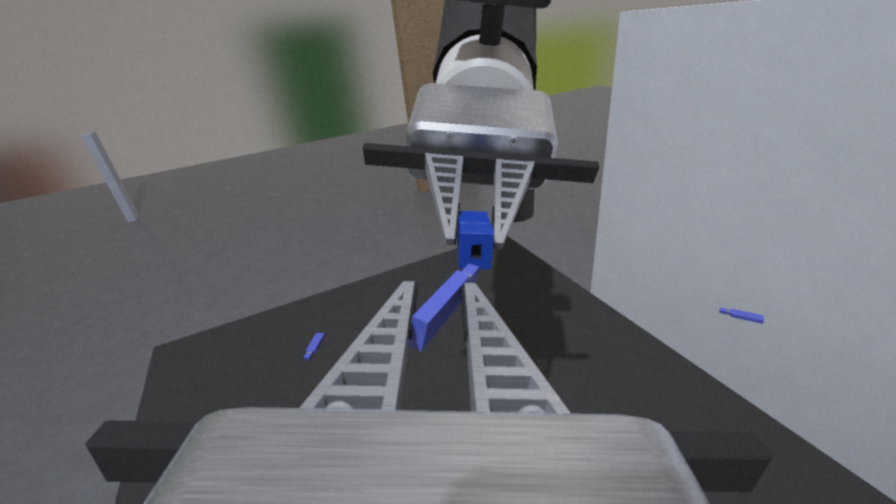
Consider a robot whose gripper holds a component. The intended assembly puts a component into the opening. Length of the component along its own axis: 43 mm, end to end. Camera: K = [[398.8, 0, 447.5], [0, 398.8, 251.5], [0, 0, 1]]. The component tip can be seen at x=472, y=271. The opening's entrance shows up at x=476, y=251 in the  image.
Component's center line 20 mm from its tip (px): x=450, y=296
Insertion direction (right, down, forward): [-0.01, -0.38, 0.93]
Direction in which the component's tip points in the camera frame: [0.43, -0.38, 0.82]
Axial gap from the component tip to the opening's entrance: 23.9 mm
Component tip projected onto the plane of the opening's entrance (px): x=468, y=248
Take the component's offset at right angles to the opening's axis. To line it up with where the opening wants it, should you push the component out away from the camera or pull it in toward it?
Push out
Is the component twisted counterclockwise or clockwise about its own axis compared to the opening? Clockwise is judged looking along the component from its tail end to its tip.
Clockwise
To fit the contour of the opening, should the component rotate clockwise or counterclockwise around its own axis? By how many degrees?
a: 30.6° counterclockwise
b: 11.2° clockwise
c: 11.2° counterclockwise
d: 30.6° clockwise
c
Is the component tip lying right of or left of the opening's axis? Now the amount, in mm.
2.9 mm left
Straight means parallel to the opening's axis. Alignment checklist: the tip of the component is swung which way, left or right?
right
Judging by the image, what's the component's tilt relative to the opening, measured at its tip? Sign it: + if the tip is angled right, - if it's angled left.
25.6°
